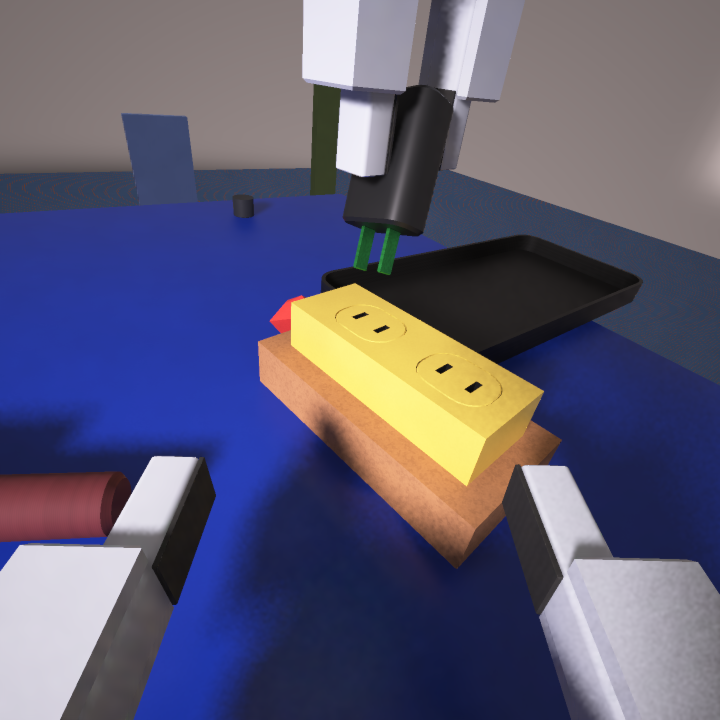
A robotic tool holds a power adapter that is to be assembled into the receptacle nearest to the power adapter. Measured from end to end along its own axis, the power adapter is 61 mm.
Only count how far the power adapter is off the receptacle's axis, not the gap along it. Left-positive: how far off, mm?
2.4 mm

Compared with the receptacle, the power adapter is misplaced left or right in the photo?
Left

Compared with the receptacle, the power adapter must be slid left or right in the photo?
Right

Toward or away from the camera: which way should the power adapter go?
Toward the camera

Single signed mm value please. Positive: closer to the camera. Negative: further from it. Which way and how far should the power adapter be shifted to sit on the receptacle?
2.1

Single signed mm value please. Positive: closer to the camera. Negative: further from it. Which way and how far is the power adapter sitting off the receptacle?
-2.1

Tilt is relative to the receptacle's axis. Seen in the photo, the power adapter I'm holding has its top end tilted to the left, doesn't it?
No

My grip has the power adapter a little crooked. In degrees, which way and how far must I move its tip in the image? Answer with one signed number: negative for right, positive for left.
-5°

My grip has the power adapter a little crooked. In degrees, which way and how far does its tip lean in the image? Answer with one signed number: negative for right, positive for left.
5°

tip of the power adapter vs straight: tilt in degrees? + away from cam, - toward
-26°

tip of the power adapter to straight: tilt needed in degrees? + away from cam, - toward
+26°
